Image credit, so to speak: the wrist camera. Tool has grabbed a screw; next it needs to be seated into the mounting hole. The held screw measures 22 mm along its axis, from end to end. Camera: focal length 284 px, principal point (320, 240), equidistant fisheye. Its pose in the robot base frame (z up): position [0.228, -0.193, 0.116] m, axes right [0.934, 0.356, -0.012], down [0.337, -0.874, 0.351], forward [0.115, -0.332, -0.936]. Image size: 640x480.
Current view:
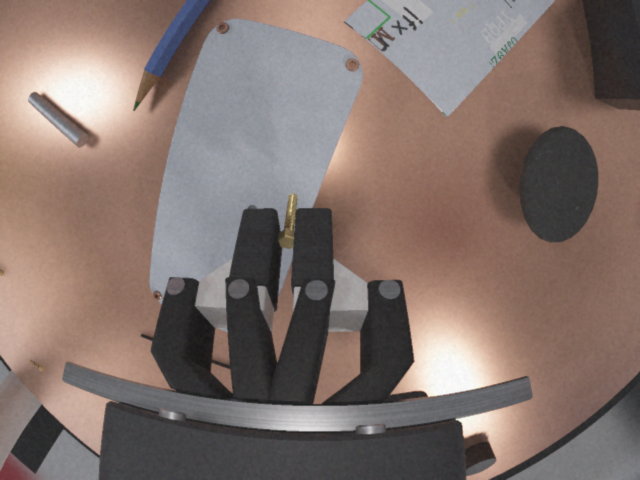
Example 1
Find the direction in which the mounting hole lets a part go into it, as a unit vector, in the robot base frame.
[0.00, 0.00, -1.00]
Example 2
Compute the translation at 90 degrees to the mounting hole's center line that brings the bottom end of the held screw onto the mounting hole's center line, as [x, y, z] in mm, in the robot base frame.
[-12.8, -12.0, 0.0]
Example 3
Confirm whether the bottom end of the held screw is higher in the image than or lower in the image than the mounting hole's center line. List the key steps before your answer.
Tip at (293, 196), mounting hole at (252, 209)
Gap along the axis ≈ 8.9 mm
Pushed straight in, it lands at (295, 191)
Its miss has a component of 17.9 px toward the top of the picture
Scale that way ≈ 2.69 px/mm
Offset = 17.9 / 2.69 = 6.7 mm
=> Higher
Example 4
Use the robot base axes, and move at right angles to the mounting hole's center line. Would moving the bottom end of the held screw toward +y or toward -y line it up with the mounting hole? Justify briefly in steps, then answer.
Move to the right ≈ -16.3 mm, along [0.93, 0.36, 0.00]
Move toward the bottom of the picture ≈ 6.7 mm, along [0.36, -0.93, 0.00]
y: -16.3 × 0.36 + 6.7 × -0.93 = -12.1 mm
=> -y
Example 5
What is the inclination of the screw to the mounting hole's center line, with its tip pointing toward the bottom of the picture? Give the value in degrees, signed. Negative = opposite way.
-22
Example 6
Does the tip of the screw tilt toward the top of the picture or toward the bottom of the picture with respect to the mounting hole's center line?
Up
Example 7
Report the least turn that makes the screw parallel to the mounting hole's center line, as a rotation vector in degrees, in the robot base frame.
[-21, -9, 0]
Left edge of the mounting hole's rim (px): (247, 210)
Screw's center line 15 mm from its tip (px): (289, 226)
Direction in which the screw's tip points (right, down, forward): [0.00, -0.68, 0.73]
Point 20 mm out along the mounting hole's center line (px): (237, 226)
